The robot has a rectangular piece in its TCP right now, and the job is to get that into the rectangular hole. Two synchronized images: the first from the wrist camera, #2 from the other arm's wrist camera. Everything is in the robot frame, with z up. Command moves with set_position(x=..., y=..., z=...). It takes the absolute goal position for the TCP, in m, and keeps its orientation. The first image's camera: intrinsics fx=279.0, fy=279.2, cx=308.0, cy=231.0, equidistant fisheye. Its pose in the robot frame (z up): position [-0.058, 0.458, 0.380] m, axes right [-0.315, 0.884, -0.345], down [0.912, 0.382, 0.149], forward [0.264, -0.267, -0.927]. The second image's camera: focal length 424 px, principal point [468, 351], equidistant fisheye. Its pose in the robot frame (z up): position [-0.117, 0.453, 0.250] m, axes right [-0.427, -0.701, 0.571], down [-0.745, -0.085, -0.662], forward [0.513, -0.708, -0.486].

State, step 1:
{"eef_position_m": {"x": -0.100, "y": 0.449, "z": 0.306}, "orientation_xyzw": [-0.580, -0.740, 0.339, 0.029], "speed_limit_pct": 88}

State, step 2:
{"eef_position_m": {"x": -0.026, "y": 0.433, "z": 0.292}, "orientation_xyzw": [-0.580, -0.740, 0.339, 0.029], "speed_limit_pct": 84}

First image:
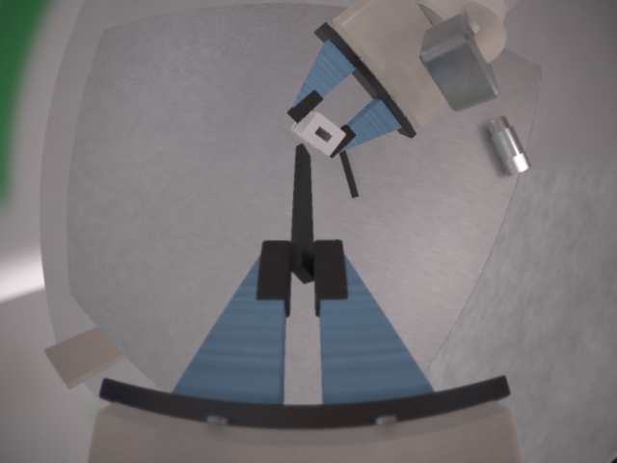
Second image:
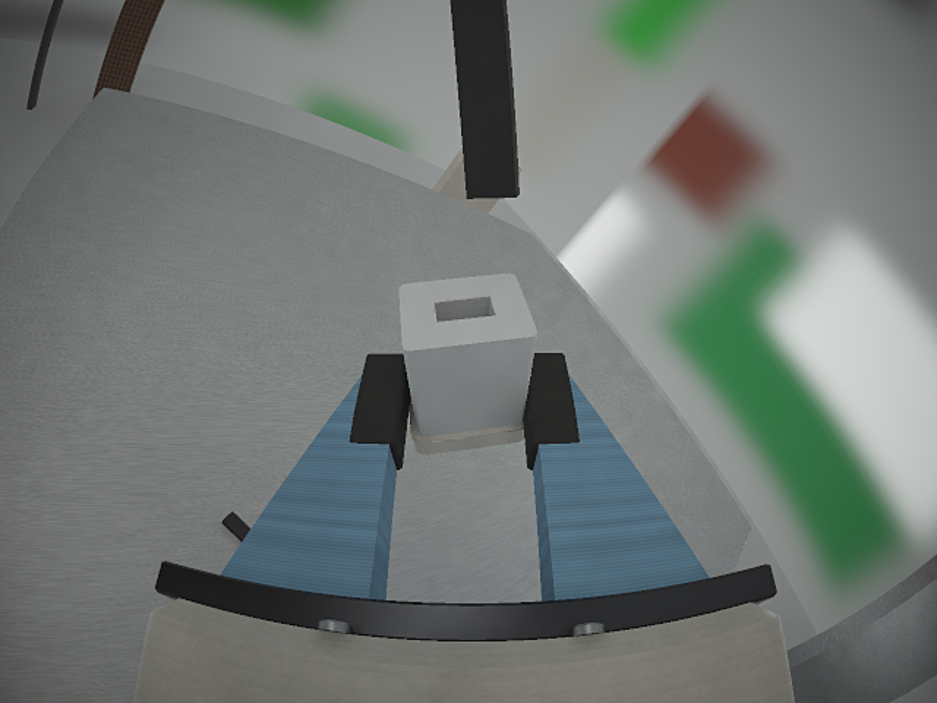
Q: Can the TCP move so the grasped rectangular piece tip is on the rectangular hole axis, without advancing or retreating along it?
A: set_position(x=-0.038, y=0.444, z=0.286)
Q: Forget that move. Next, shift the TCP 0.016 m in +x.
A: set_position(x=-0.010, y=0.433, z=0.292)
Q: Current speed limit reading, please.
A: 84%
